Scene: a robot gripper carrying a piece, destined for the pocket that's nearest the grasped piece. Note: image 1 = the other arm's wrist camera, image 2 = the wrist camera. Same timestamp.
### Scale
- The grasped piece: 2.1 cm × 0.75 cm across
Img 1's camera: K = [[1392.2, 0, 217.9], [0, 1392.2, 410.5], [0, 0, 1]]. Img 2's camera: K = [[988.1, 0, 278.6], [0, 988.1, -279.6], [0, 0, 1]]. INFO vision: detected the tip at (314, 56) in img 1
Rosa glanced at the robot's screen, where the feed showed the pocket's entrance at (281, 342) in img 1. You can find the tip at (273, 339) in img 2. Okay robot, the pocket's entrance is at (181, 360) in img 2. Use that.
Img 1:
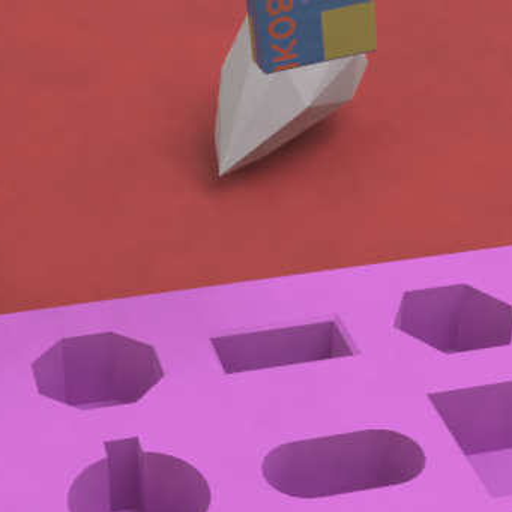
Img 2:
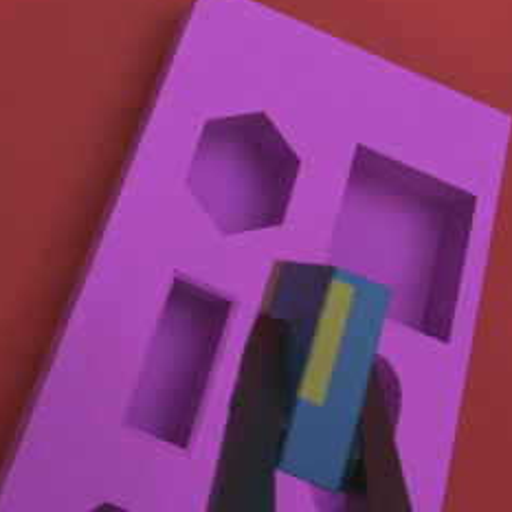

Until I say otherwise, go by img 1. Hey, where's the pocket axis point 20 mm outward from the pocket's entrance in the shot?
(284, 259)
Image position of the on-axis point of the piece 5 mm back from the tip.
(312, 29)
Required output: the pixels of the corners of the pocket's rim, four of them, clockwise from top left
(209, 333), (333, 316), (354, 351), (226, 370)
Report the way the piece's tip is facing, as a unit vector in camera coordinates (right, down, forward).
[0.13, 0.82, 0.55]
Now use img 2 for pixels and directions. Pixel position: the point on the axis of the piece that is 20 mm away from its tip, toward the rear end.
(295, 352)
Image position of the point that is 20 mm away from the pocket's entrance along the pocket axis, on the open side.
(202, 361)
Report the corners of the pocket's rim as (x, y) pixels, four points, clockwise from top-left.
(176, 276), (233, 301), (187, 450), (124, 424)
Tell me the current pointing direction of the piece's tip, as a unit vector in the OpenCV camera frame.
[-0.16, 0.46, 0.87]
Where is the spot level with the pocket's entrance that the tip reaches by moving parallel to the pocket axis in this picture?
(191, 340)
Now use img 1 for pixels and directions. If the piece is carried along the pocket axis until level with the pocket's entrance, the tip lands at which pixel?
(300, 341)
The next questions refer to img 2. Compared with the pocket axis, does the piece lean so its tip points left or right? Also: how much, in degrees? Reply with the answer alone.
7° right
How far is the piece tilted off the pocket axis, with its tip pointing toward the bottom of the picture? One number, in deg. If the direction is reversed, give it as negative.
-4
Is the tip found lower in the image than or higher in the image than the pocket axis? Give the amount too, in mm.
3 mm higher
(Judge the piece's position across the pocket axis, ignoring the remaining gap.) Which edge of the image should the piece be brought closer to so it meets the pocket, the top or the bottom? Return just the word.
bottom
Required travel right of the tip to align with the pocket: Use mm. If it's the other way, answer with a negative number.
-2
